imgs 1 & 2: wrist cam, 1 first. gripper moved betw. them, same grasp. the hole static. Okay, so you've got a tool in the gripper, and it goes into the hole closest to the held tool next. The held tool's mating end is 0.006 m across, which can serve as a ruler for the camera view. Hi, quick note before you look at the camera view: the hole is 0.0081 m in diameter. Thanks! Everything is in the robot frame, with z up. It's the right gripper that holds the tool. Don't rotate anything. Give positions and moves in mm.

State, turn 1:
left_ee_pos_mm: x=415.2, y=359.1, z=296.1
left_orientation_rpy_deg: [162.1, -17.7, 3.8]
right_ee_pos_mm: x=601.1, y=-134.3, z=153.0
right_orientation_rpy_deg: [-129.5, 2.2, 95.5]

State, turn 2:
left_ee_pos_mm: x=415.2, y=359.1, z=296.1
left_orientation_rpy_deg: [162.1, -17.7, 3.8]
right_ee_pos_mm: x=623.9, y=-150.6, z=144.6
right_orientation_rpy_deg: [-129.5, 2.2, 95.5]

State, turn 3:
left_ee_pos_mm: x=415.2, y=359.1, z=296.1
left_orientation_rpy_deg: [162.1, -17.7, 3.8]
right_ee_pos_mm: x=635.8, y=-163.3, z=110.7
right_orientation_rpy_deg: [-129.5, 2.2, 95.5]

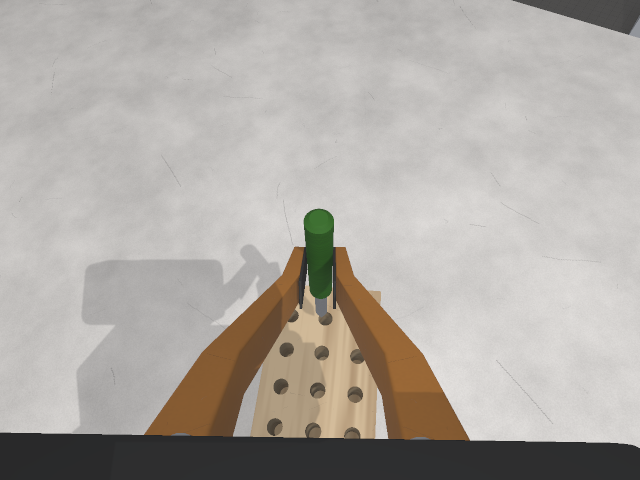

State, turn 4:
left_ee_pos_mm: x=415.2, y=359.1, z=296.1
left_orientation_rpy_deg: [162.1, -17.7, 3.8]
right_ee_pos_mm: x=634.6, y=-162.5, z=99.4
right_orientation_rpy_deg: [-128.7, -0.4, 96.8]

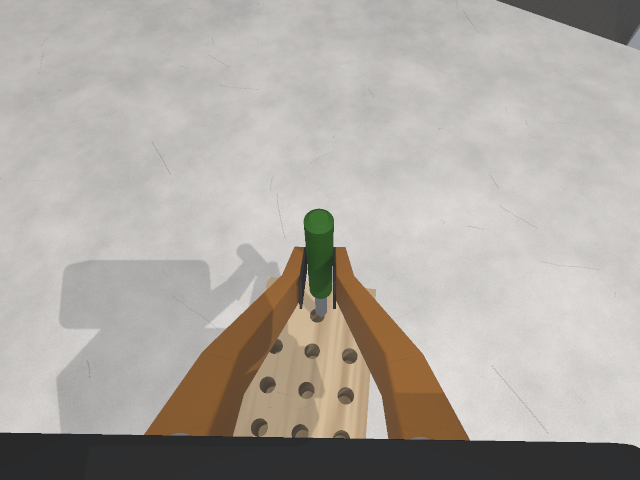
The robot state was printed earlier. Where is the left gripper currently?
x=415.2, y=359.1, z=296.1
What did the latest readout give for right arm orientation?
[-128.7, -0.4, 96.8]
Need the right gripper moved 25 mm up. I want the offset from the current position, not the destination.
x=0.0, y=0.0, z=25.0
